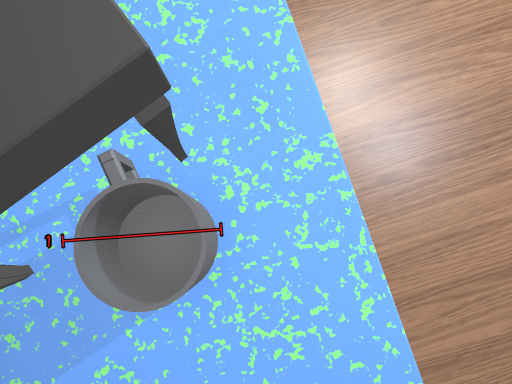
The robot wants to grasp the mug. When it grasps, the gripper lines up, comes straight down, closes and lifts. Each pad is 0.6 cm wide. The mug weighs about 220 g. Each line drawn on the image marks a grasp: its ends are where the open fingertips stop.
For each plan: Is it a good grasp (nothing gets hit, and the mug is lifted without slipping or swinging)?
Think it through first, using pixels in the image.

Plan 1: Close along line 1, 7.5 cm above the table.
Open fingertips: [62, 240] and [221, 229]
Way in: clear.
The fingers overlap it by 0.4 cm from their tips.
Width at the pads: 8.5 cm
Once gripped, the pads press on it head-on.
Weight: about 220 g
Center of mass: [154, 236], 1.2 cm horizontally from the middle of where it's gripped
The pads can hold that.
Answer: Yes
